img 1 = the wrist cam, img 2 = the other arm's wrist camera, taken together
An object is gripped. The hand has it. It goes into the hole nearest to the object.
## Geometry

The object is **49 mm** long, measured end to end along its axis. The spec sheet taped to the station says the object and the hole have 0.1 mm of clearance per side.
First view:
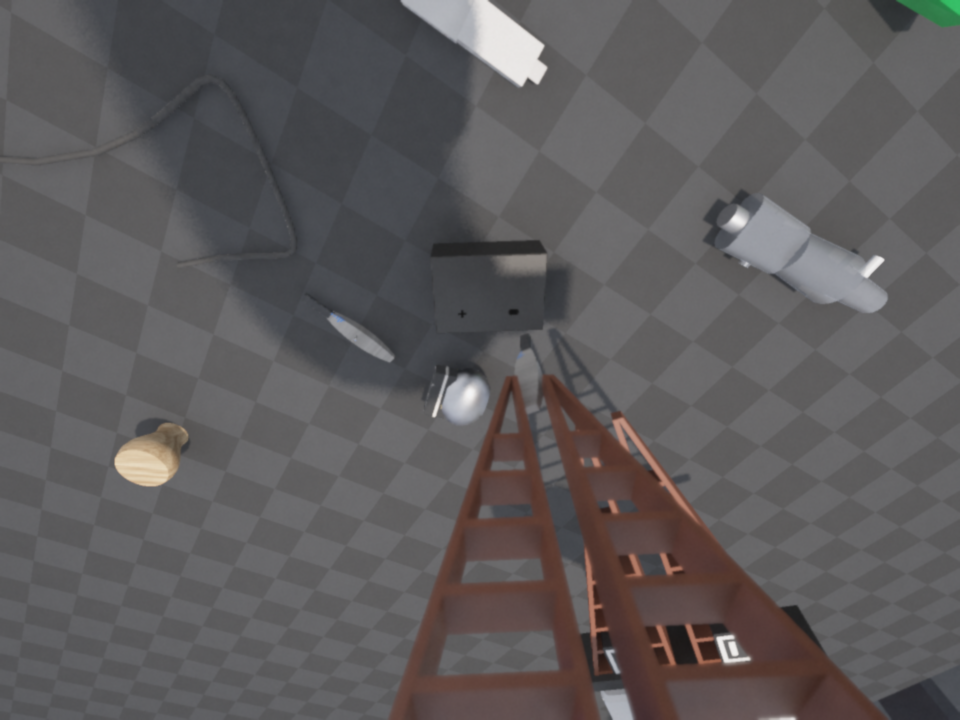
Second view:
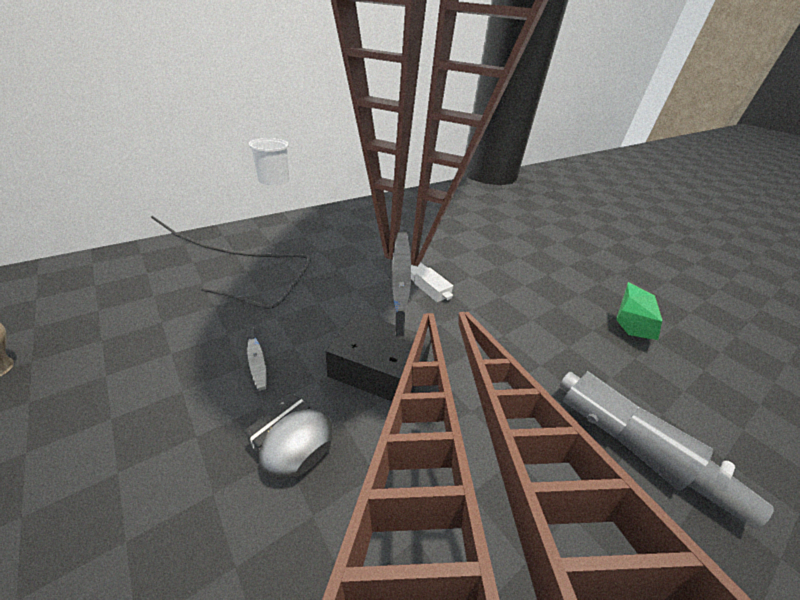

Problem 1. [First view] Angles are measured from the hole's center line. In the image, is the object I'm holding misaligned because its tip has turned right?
Yes

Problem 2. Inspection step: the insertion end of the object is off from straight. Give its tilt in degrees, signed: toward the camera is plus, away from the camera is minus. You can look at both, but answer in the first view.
-5°

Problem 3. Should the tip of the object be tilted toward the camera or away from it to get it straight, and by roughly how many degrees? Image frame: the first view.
Toward the camera, 5°

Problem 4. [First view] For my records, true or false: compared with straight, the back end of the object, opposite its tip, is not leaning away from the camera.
True

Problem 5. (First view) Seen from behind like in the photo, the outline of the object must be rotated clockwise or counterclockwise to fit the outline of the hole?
clockwise

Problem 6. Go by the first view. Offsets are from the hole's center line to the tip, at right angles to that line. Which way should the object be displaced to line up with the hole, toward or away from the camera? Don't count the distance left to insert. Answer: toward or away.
toward

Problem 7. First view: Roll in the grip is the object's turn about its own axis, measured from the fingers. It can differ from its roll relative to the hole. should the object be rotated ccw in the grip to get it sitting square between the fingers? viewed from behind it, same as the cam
no

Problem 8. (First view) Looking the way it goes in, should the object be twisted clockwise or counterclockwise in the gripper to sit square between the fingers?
It should be twisted clockwise in the gripper.

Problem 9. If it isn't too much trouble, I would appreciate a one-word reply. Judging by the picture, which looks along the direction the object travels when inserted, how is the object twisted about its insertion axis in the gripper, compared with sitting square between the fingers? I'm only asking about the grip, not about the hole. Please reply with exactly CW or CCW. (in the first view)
CCW

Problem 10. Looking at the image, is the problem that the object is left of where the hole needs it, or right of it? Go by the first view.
It's right of it.

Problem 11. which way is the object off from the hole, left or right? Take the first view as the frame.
right

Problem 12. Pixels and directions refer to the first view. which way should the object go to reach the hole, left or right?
left
